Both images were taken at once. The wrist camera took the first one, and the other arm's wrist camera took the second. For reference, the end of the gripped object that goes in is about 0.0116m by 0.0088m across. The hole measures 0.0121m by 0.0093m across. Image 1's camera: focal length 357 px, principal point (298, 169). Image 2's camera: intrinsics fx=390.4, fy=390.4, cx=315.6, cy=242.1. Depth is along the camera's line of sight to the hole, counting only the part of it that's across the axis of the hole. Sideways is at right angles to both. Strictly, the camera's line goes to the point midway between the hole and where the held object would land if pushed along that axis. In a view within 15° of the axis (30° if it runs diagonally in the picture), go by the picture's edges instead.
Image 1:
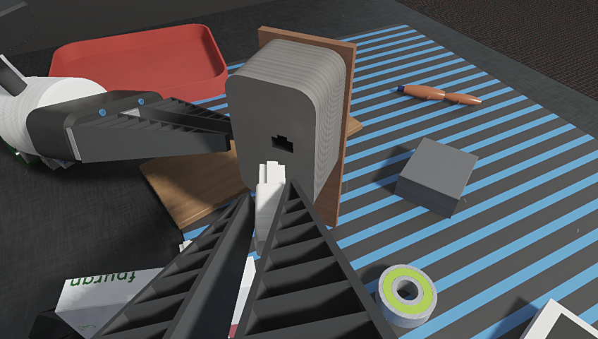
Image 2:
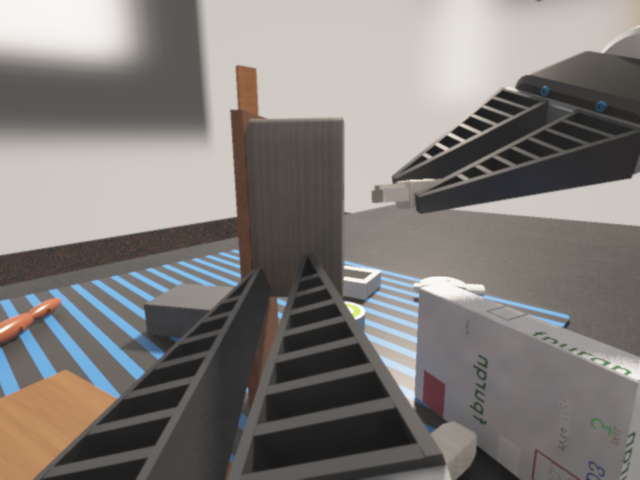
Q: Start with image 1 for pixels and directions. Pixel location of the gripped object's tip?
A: (271, 169)
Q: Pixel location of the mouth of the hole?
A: (282, 144)
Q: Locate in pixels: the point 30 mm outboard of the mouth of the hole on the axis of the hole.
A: (252, 184)
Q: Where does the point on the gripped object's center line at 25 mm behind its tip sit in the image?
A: (272, 211)
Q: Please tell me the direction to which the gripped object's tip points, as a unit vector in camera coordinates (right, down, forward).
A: [-0.06, -0.72, 0.69]
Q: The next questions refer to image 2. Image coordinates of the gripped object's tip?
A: (377, 196)
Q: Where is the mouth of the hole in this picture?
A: (343, 194)
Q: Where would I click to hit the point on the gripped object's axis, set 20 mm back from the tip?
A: (410, 194)
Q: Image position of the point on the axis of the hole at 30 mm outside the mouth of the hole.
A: (405, 193)
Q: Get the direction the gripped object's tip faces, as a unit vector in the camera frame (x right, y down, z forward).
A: [-0.92, 0.09, -0.38]
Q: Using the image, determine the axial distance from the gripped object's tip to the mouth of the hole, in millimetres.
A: 16.6 mm
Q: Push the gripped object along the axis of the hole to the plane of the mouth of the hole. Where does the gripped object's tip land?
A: (343, 196)
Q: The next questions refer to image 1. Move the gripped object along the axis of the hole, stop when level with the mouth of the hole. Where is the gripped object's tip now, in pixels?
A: (286, 148)
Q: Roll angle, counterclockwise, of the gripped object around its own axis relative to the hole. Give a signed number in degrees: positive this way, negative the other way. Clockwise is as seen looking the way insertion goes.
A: -8
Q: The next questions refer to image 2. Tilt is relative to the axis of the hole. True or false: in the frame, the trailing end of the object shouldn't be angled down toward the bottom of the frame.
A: False
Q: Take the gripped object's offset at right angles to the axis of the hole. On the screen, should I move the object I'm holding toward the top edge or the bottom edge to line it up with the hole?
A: top
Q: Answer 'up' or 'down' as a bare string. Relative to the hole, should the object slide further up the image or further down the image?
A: up
